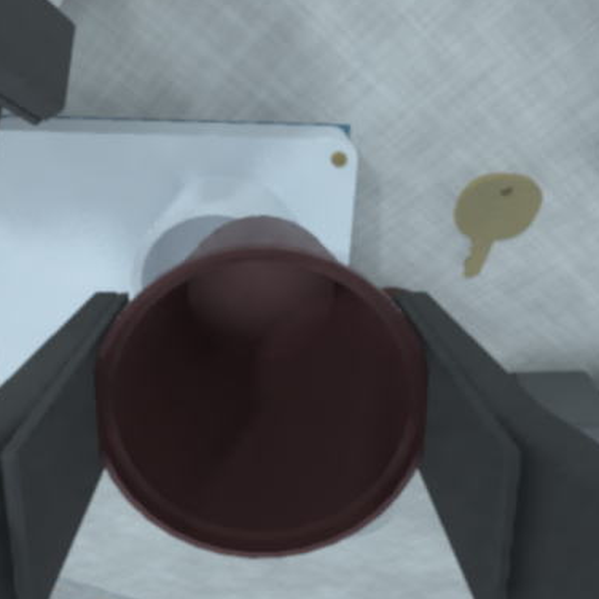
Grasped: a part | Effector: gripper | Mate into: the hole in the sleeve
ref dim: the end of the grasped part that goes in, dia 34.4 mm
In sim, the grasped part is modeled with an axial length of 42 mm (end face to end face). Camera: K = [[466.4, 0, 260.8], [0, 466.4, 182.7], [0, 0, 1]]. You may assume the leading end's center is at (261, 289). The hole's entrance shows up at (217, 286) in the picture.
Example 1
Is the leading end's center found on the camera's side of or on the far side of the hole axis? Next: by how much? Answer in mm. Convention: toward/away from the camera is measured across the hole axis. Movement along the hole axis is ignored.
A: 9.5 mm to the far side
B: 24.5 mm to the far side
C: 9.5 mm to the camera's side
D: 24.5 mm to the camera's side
C
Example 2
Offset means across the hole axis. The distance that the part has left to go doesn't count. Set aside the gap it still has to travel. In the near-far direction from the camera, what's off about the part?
It's too near the camera.
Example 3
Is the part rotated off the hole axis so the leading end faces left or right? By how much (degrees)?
1° left
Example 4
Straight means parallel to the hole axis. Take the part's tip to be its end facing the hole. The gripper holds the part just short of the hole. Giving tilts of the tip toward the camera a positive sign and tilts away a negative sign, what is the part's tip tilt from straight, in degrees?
-8°
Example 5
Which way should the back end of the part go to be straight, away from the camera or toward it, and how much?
Away from the camera, 8 degrees.
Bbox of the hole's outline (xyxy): [141, 215, 293, 350]
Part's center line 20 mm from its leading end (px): (261, 333)
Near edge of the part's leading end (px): (273, 216)
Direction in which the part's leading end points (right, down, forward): [0.00, -0.17, 0.99]
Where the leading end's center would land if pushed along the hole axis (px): (263, 259)
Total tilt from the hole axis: 8°
